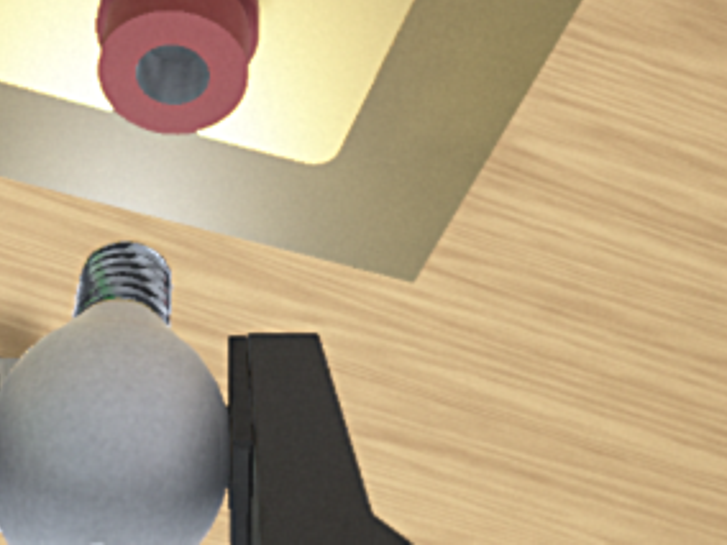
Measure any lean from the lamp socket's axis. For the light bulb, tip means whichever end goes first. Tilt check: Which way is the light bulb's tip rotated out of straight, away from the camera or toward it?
The tip is rotated 11° away from the camera.
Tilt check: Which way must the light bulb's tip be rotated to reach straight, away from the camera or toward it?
The tip must be rotated 11° toward the camera.
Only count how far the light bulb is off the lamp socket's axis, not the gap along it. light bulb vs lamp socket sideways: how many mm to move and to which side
3.1 mm, right
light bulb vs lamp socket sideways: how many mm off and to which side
3.1 mm, left
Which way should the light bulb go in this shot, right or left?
It should go right.
